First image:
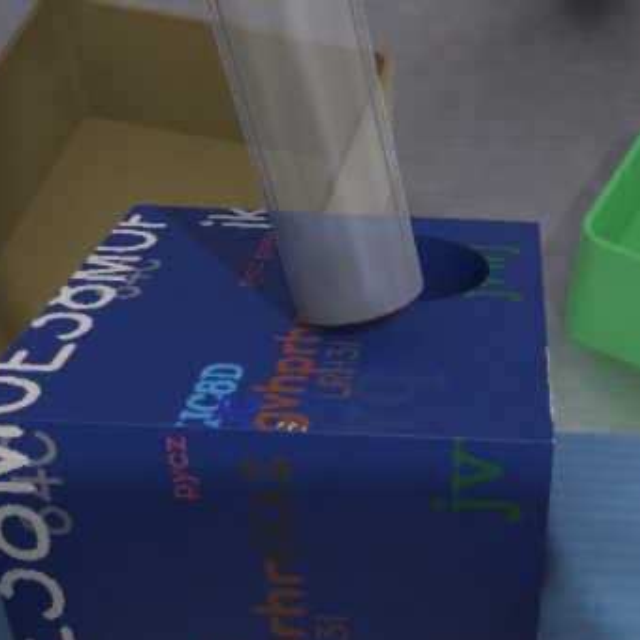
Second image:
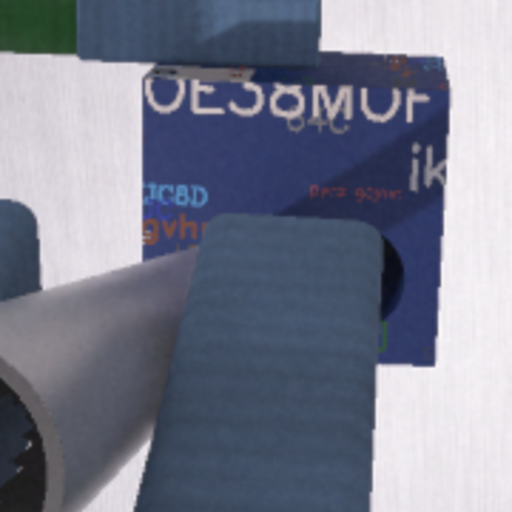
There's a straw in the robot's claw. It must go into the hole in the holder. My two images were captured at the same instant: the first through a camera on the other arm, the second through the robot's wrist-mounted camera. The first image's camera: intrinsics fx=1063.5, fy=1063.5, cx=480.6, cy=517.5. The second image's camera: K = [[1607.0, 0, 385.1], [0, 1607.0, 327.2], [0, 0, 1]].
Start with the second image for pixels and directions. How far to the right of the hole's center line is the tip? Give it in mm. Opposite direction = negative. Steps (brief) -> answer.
Tip at (263, 264), hole at (348, 278)
Gap along the axis ≈ 1.9 mm
Pushed straight in, it lands at (264, 260)
Its miss has a component of 86.1 px to the left
Scale that way ≈ 8.06 px/mm
Offset = 86.1 / 8.06 = 10.7 mm
So: -10.7
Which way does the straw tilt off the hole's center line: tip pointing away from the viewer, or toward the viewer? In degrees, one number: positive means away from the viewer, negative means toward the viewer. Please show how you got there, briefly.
Tip at (263, 264)
50 mm back along its center line: (224, 288)
If it were straight, that would be at (221, 402)
The difference has a component of 108.2 px toward the viewer
At about 10.24 px/mm, that's 108.2 / 10.24 = 10.6 mm
Its rear end leans asin(10.6 / 50) = 12° that way, so its tip points away from the viewer
So: 12
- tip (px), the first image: (360, 295)
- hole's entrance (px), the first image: (400, 266)
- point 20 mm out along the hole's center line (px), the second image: (343, 325)
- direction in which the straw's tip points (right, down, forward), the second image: [-0.01, -0.08, 1.00]
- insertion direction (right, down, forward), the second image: [0.01, -0.29, 0.96]
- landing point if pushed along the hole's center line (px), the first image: (361, 322)
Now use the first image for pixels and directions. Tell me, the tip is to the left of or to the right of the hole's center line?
left
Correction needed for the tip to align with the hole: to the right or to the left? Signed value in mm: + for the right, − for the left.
2.9
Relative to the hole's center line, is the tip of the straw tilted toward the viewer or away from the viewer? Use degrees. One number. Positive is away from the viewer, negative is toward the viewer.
-1
